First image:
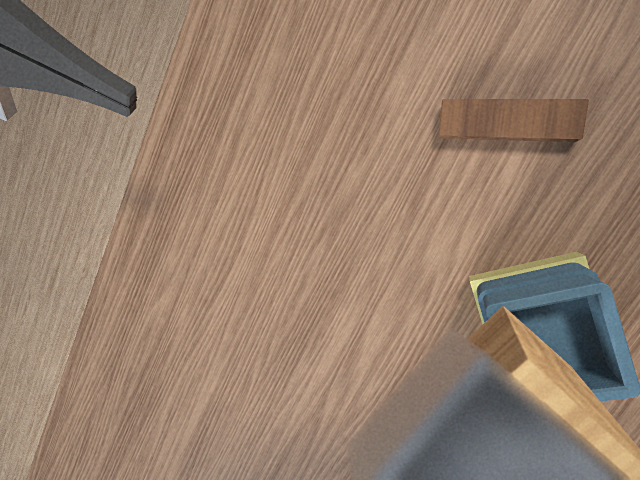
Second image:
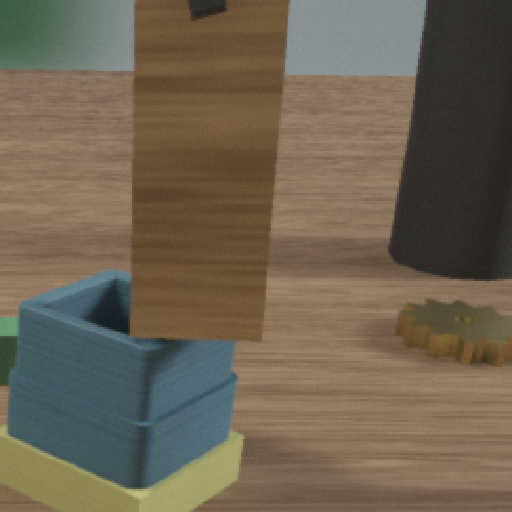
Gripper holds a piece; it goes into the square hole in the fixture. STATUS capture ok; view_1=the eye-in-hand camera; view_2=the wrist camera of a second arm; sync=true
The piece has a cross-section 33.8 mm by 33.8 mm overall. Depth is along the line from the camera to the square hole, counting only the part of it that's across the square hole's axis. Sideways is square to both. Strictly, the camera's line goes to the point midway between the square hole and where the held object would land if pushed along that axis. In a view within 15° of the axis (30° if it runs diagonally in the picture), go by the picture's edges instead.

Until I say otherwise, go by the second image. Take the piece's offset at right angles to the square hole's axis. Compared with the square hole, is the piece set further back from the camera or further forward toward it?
Further forward
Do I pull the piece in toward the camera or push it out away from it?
Push it out away from the camera, 11.2 mm.
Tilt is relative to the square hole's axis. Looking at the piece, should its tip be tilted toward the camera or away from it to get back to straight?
toward
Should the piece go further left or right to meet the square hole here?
left
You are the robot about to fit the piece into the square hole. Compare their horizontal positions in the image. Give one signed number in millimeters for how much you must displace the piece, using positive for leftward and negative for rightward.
+18.4 mm
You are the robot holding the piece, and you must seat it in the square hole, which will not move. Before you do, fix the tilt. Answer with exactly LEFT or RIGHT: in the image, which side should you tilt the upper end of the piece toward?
RIGHT
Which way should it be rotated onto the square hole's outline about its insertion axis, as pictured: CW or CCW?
CW
